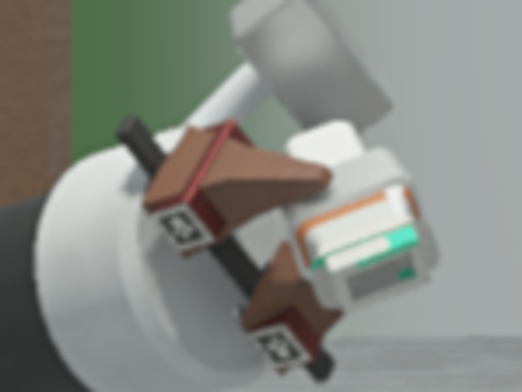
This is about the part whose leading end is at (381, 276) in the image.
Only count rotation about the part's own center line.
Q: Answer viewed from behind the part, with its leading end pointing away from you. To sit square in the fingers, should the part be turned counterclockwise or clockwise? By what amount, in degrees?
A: 18° clockwise
